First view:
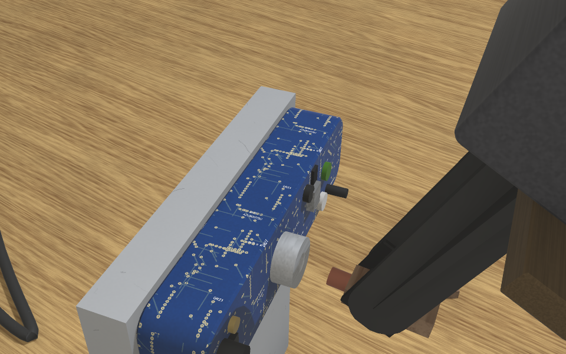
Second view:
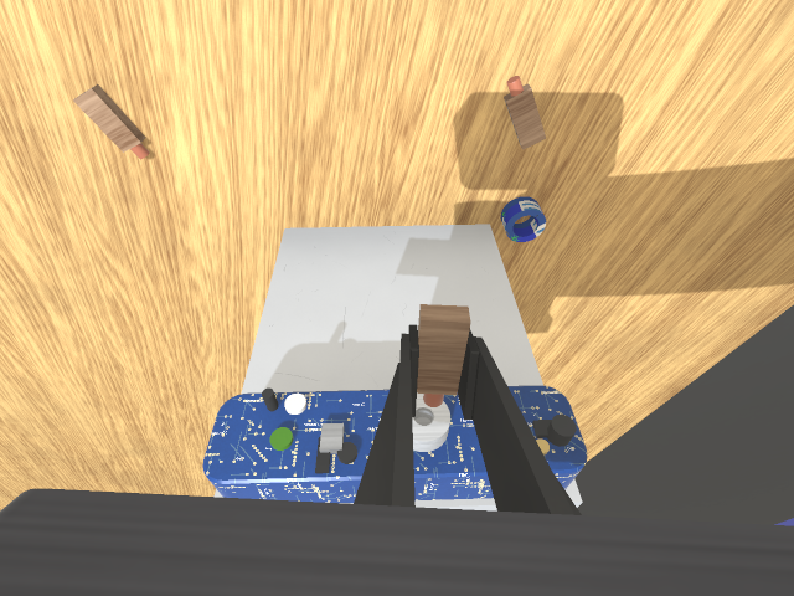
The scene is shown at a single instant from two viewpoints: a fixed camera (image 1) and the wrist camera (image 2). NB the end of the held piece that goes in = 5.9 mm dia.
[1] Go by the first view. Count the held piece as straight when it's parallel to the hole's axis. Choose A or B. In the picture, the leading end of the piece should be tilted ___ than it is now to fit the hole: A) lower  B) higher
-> A
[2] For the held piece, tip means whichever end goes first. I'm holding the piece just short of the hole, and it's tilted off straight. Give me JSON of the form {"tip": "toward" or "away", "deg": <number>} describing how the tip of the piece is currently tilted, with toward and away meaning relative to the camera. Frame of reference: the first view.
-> {"tip": "toward", "deg": 3}
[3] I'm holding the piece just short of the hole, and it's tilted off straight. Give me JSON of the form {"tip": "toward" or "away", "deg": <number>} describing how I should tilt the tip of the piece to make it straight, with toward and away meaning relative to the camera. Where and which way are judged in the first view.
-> {"tip": "away", "deg": 3}
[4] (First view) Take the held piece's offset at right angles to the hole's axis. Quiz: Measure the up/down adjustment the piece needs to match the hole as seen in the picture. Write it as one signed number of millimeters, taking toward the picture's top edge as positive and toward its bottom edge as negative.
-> +1.4 mm
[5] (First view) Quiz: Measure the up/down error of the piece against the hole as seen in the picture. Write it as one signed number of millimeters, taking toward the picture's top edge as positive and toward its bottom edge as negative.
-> -1.4 mm
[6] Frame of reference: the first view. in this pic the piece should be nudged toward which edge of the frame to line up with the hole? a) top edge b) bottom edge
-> a
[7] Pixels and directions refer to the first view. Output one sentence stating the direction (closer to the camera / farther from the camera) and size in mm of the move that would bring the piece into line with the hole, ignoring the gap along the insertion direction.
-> Move it 1.7 mm farther from the camera.
